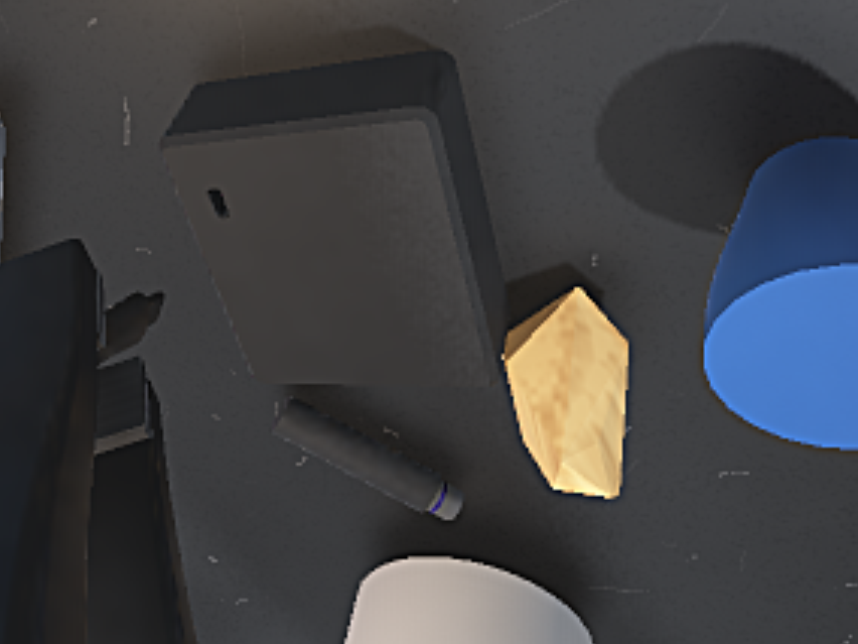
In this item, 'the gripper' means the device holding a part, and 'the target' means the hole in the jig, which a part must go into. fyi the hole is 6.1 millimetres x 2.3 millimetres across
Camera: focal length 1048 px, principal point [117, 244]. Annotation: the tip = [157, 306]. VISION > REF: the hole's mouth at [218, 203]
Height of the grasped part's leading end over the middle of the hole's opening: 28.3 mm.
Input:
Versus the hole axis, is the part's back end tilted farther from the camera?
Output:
No
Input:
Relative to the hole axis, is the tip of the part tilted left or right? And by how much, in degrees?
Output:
19 deg right
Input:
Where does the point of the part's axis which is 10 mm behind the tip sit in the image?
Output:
[123, 325]
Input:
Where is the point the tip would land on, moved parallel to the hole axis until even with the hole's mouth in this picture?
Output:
[214, 197]
